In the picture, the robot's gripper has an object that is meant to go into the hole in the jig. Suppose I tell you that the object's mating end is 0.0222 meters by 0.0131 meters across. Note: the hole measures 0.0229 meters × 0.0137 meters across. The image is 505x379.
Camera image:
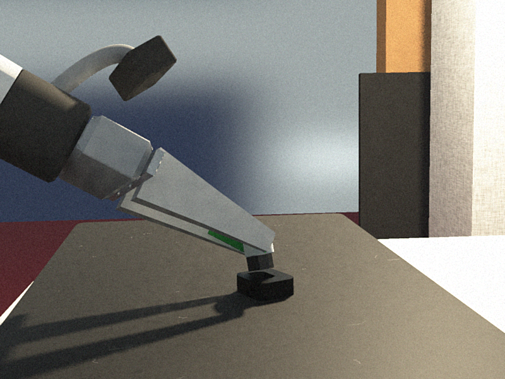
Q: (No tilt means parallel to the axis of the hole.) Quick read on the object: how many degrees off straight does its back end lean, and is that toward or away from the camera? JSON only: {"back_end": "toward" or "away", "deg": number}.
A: {"back_end": "away", "deg": 13}
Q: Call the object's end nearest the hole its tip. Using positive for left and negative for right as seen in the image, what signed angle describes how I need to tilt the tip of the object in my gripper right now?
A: 9°
